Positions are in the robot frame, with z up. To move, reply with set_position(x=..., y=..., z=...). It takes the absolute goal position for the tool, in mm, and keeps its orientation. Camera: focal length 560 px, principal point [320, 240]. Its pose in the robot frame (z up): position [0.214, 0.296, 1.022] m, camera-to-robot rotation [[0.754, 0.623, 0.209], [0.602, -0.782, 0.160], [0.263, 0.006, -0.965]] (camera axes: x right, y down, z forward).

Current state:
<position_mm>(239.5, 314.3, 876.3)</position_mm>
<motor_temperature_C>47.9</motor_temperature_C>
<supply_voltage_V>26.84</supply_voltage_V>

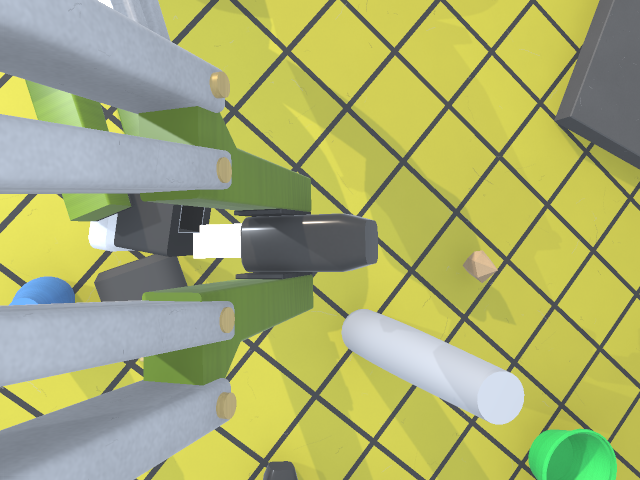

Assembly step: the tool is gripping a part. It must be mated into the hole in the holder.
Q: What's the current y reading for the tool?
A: 314.3 mm
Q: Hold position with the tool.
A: set_position(x=239.5, y=314.3, z=876.3)
